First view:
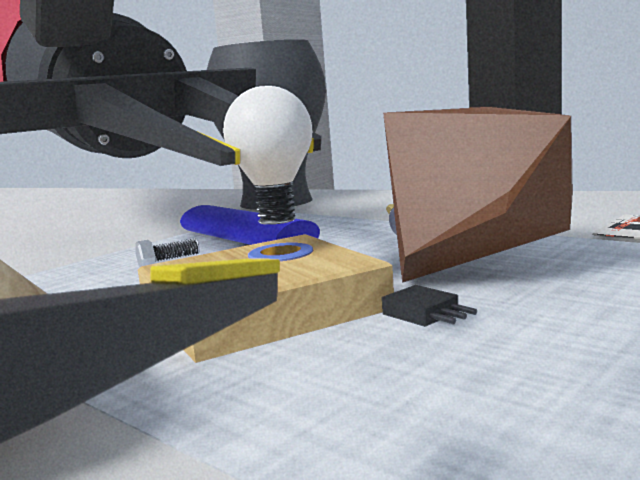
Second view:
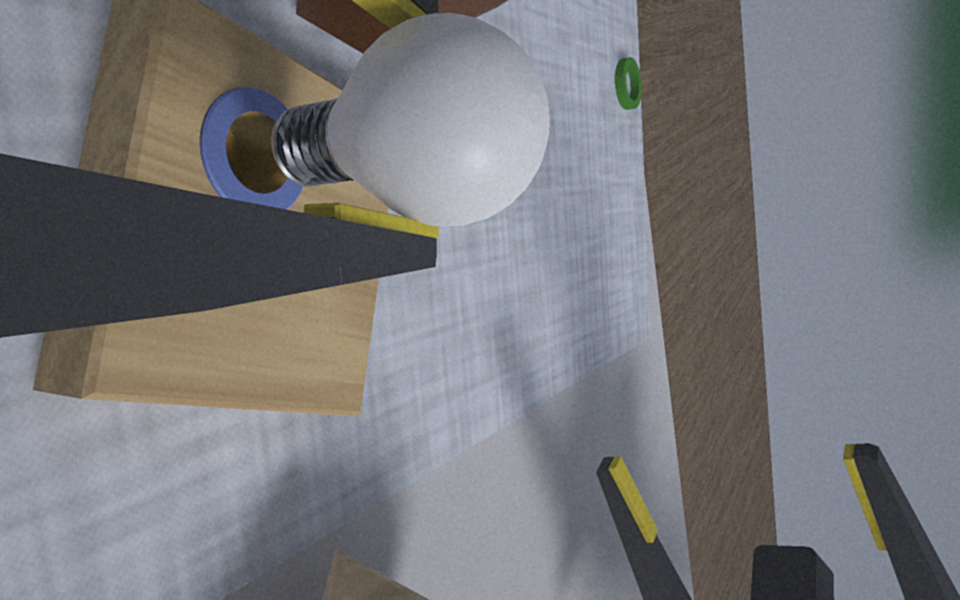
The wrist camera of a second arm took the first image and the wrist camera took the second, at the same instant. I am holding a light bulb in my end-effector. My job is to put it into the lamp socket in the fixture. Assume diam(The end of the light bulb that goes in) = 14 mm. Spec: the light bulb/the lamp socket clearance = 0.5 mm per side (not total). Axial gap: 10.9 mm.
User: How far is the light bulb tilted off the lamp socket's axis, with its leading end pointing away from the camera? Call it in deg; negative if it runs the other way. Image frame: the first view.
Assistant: -1
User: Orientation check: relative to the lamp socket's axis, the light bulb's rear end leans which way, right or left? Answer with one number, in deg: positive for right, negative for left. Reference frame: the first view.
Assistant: 0
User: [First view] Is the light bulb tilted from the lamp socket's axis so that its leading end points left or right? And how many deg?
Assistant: 0°
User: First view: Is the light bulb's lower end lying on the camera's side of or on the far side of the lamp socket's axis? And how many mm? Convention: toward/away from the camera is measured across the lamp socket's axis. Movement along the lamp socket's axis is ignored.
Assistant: 0 mm
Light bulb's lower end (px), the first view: (277, 220)
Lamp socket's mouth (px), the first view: (280, 250)
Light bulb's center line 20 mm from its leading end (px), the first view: (271, 165)
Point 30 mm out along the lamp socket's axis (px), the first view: (272, 167)
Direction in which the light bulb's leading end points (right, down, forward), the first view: [0.08, 0.97, 0.22]
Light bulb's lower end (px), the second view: (300, 147)
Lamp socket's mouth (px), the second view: (260, 153)
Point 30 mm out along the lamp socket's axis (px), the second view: (383, 134)
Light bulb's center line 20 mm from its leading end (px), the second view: (386, 133)
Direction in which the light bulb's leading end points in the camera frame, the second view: [-0.83, -0.01, 0.56]
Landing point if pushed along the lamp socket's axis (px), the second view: (259, 153)
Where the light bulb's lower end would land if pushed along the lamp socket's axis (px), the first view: (280, 250)
